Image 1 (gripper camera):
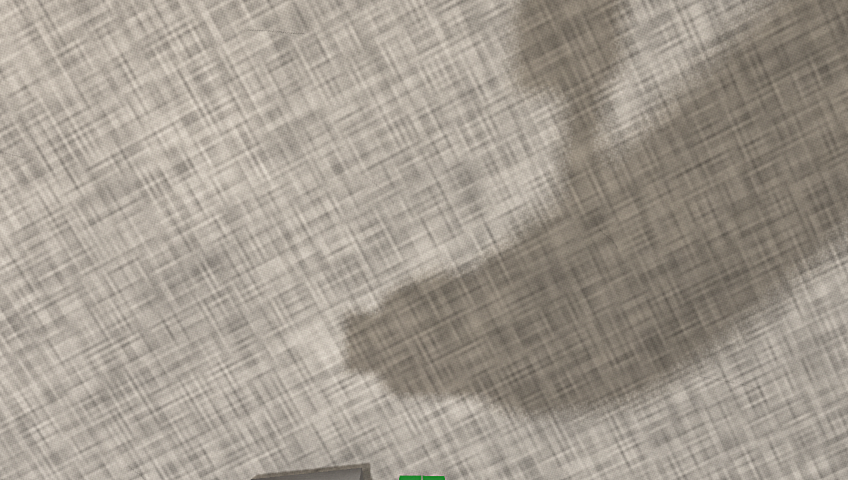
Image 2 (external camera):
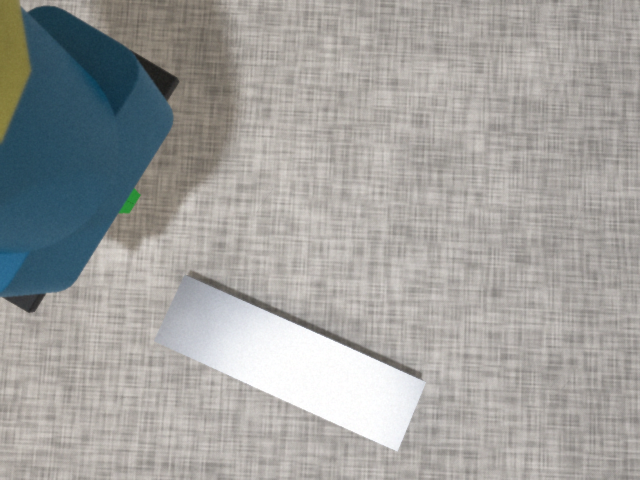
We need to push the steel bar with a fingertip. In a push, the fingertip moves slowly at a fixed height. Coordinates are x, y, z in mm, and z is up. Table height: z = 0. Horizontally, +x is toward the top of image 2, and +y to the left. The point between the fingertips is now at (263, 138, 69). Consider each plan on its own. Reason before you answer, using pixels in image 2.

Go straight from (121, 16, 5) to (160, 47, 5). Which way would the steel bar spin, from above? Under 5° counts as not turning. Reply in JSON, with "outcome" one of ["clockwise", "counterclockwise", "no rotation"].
Center of mass: (290, 360)
Path: (355, 447) to (305, 381)
Looking along the push, its line passes 1 mm left of the center of mass.
The fingertip meets that side 62° from head-on, so it slides along it, and the force ends up right of the center of mass.
That turns it counterclockwise.
Answer: {"outcome": "counterclockwise"}

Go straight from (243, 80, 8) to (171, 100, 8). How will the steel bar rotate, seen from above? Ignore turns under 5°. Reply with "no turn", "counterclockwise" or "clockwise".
Center of mass: (290, 360)
Path: (253, 247) to (219, 364)
Looking along the push, its line passes 41 mm right of the center of mass.
Pushing on the right turns it counterclockwise.
Answer: counterclockwise

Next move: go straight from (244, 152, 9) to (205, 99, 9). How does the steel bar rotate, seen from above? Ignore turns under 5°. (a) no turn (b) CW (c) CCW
Center of mass: (290, 360)
Path: (138, 246) to (222, 310)
The line of the push goes through the center of mass.
That leaves almost no lever to turn it.
Answer: a
